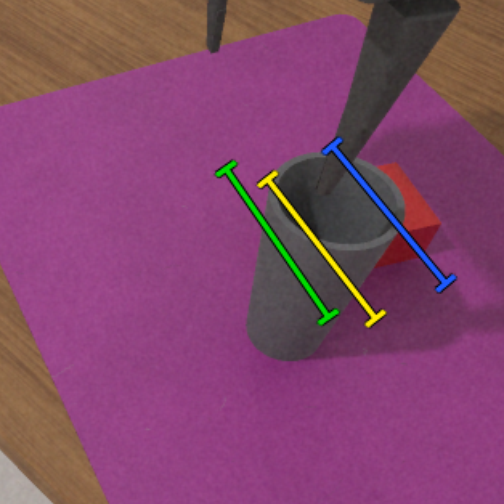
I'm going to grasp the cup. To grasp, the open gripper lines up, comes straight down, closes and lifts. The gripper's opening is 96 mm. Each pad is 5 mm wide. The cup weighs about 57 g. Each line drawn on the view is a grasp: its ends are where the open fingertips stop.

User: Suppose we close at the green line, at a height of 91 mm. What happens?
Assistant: A finger catches its edge, and pushes it aside.
